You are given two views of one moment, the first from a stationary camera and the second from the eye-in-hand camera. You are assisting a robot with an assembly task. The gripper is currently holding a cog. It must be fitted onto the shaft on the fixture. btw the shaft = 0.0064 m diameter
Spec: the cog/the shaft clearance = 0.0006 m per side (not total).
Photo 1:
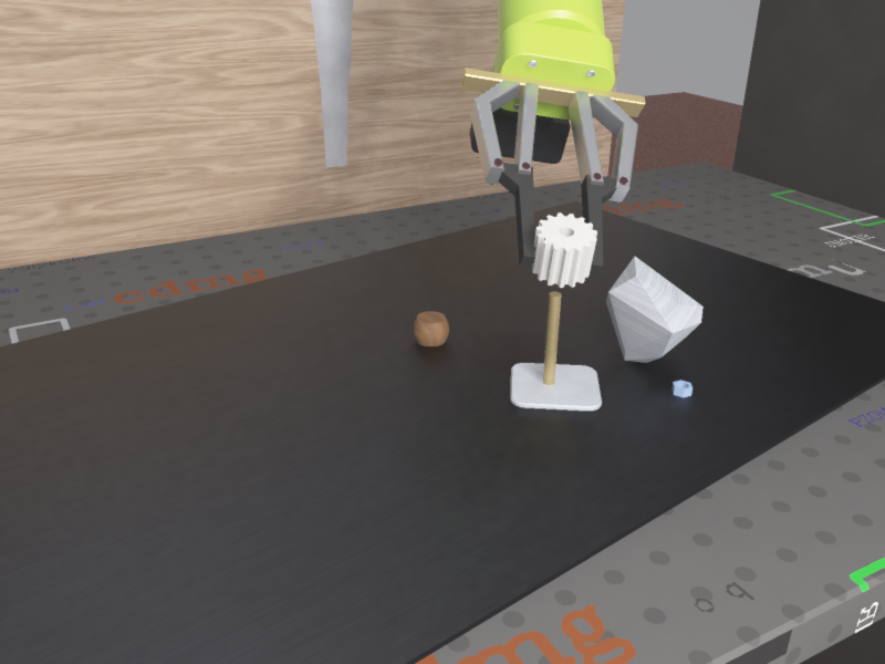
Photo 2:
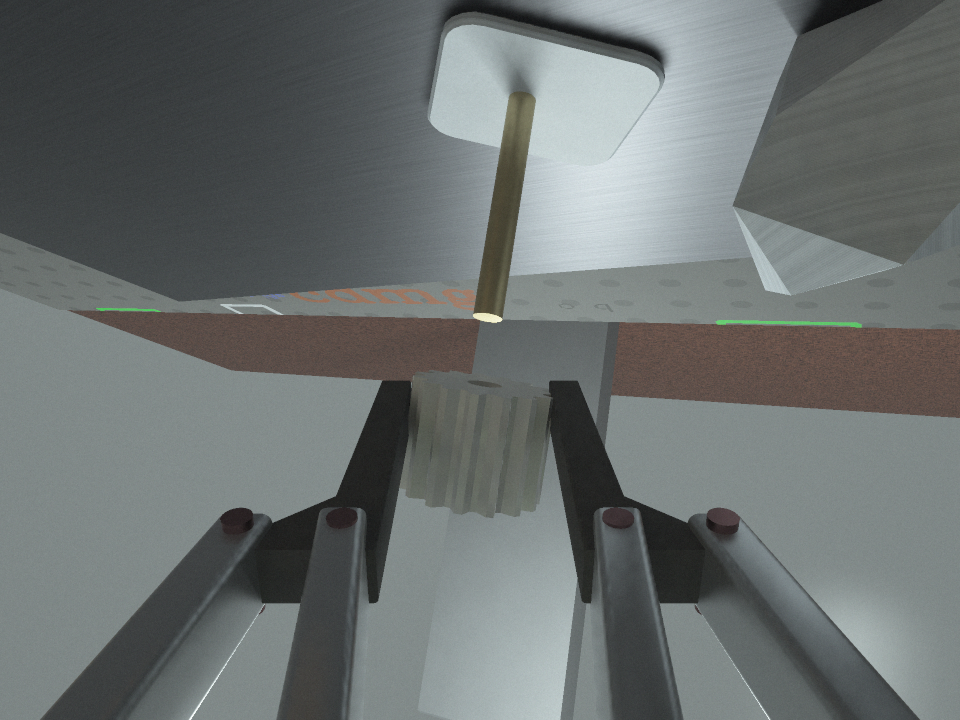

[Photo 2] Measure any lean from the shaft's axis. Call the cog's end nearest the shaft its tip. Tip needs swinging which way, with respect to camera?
Away from the camera.
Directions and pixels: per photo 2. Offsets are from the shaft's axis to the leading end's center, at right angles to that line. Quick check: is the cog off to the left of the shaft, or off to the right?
It's off to the right.
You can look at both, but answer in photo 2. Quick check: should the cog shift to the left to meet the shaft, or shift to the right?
It should shift to the left.
